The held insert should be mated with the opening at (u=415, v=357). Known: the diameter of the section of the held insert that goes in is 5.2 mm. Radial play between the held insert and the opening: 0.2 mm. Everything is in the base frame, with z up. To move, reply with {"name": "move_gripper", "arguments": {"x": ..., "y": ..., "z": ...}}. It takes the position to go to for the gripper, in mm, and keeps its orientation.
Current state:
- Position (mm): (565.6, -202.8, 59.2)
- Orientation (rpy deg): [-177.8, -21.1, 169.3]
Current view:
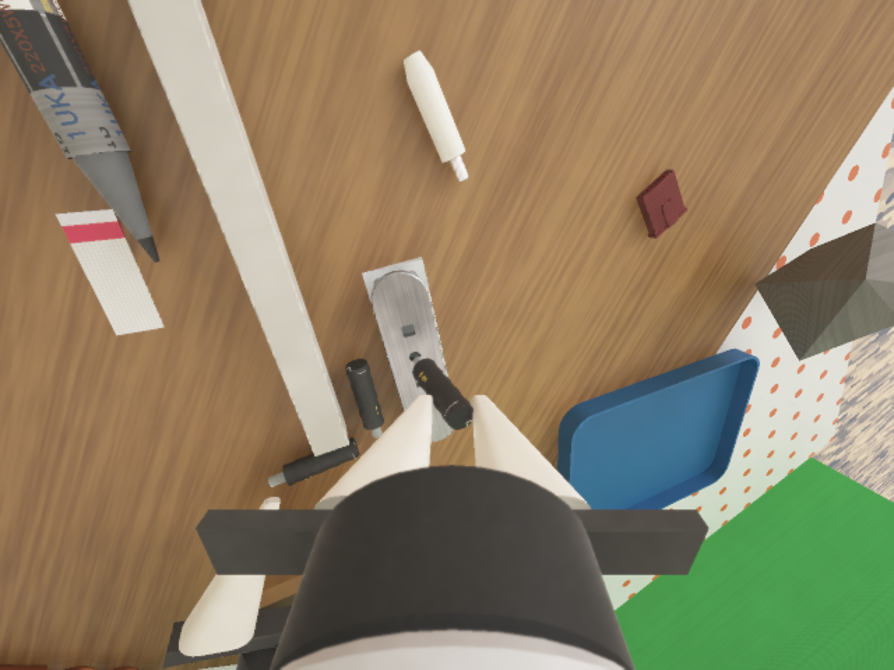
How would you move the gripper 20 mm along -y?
{"name": "move_gripper", "arguments": {"x": 565.6, "y": -222.8, "z": 59.2}}
